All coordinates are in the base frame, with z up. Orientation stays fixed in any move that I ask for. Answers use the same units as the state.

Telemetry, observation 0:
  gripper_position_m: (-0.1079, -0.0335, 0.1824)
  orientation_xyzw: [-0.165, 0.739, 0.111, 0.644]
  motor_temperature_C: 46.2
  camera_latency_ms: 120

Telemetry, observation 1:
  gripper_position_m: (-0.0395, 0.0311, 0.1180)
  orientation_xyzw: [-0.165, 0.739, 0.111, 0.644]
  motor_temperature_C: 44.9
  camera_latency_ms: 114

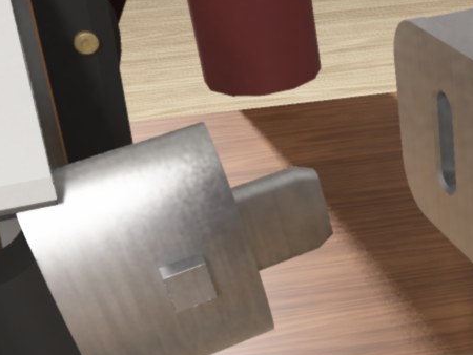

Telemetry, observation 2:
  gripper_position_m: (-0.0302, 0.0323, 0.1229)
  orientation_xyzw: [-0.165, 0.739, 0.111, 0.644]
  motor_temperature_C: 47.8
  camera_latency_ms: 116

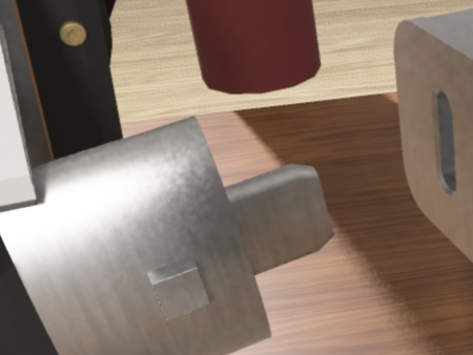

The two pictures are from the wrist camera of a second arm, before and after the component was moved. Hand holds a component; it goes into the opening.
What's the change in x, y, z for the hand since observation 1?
(0.0093, 0.0012, 0.0049)
